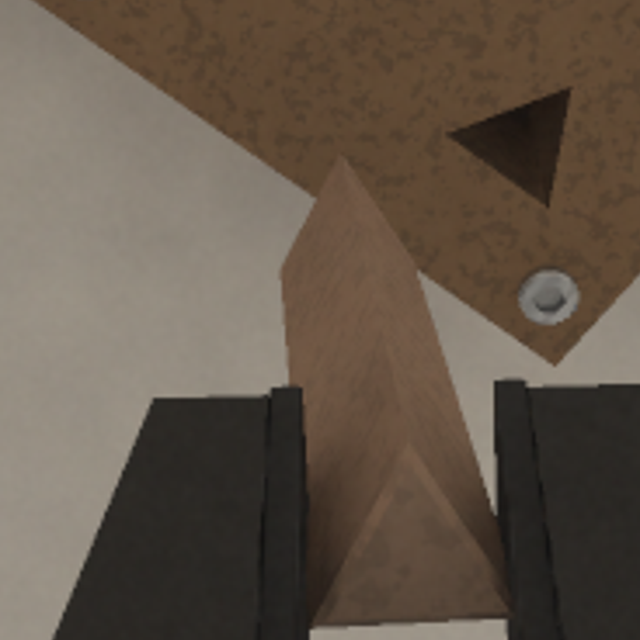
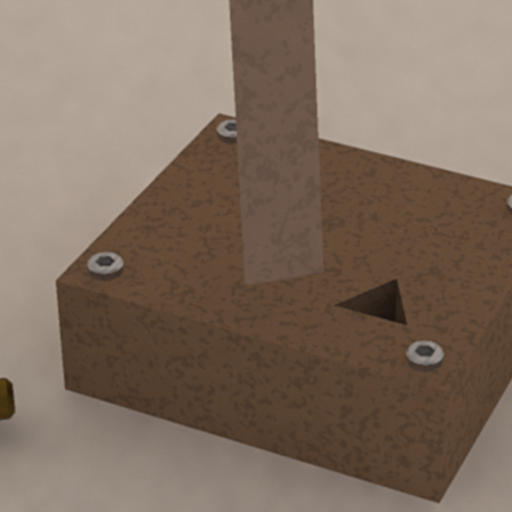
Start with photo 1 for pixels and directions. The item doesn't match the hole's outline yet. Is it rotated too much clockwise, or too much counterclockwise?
It's rotated too much counterclockwise.
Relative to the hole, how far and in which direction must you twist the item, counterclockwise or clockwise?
Twist it 40.8° clockwise.
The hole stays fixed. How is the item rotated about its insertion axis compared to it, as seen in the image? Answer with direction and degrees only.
counterclockwise 40.8 degrees
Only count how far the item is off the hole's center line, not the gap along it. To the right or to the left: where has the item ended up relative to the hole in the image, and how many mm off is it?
To the left, 16.5 mm
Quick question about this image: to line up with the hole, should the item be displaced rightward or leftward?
It should be displaced rightward.
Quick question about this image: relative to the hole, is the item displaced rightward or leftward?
It's displaced leftward.
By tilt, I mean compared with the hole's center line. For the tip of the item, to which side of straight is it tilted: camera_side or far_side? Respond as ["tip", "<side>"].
["tip", "far_side"]
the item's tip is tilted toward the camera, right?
no
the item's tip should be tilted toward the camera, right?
yes
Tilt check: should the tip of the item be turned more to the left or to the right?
right
